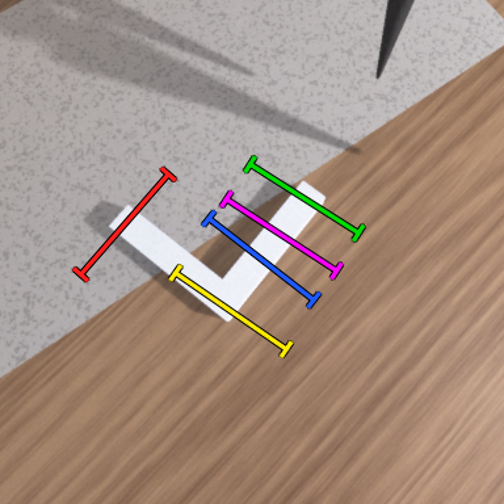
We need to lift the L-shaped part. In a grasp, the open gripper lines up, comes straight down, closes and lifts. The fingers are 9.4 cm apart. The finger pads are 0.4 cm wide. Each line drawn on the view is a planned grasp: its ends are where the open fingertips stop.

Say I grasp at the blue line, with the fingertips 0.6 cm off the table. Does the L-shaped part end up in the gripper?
Yes
